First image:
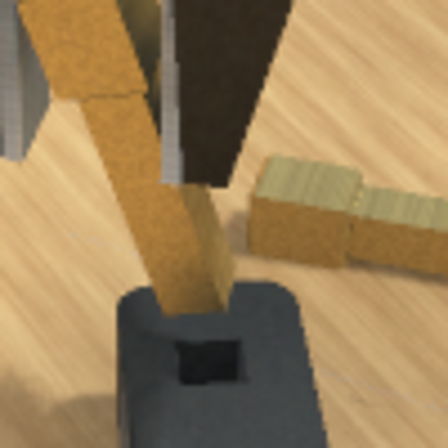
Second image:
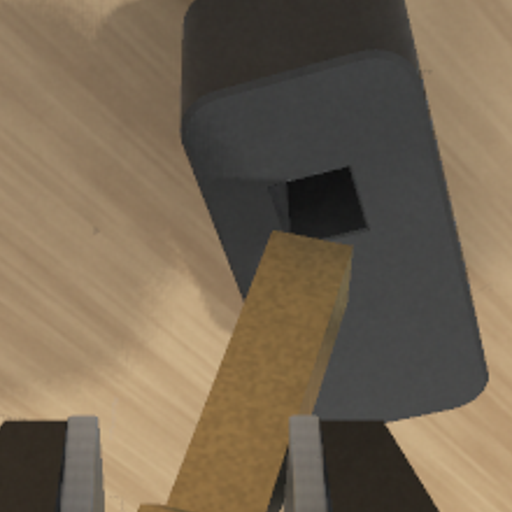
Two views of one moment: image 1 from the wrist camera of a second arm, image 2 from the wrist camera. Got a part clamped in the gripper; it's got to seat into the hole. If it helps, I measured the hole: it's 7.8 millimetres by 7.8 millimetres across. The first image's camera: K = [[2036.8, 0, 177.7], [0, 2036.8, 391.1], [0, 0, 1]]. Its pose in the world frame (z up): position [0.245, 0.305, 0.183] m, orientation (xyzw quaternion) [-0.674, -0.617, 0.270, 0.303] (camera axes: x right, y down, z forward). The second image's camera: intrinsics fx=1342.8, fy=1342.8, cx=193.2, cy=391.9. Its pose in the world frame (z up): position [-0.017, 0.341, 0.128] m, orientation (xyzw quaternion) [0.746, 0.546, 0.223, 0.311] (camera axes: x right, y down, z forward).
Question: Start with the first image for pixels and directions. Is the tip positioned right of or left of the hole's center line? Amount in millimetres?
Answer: 1 mm left
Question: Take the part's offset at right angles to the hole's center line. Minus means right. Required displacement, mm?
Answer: -1 mm
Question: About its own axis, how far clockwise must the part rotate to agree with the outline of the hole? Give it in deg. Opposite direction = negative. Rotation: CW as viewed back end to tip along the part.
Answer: -18
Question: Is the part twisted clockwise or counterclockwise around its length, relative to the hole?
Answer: Clockwise
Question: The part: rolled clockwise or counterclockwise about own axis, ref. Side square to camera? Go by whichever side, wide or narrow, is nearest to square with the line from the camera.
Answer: Clockwise
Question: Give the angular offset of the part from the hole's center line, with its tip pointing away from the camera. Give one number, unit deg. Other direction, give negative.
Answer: +2
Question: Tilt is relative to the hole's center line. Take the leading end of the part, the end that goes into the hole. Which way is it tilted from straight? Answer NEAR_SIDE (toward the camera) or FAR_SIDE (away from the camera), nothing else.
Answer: FAR_SIDE
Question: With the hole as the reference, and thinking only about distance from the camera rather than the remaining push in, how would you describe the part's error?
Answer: Further from the camera than the target
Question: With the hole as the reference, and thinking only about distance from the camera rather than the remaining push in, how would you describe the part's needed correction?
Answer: Closer to the camera
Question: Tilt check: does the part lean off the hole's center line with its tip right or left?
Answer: Right
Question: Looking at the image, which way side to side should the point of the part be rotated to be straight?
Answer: Left
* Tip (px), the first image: (200, 291)
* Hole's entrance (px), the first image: (209, 360)
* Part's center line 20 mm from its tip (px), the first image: (149, 159)
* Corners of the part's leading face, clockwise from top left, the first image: (177, 272), (236, 267), (224, 311), (164, 315)
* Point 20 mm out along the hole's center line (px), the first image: (213, 227)
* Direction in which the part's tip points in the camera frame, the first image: [0.29, 0.69, 0.66]
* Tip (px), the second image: (310, 267)
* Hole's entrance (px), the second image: (319, 208)
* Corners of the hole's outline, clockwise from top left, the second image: (270, 187), (349, 167), (367, 229), (291, 247)
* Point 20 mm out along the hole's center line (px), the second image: (333, 349)
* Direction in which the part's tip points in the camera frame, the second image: [0.29, -0.74, 0.61]
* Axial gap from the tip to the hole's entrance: 10 mm
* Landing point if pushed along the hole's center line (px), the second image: (305, 202)
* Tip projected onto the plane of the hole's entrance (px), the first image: (199, 355)
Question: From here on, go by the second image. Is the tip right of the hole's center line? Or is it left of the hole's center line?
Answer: Left
